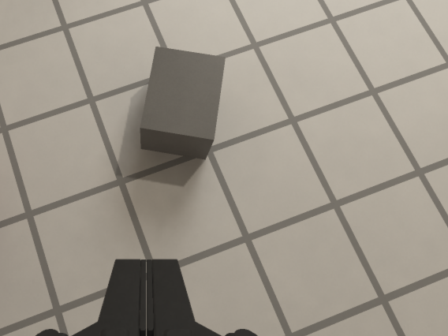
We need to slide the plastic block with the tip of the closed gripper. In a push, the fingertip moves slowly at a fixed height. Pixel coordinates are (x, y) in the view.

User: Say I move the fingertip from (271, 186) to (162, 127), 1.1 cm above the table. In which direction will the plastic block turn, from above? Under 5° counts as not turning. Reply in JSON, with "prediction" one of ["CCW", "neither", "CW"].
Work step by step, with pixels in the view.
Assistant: In the view, it goes mostly left.
The center of mass is at (181, 104). Projected to the push's height, it's at (180, 109).
The push's line passes below the center of mass.
Pushing left, below the center of mass, turns it clockwise.
Answer: {"prediction": "CW"}
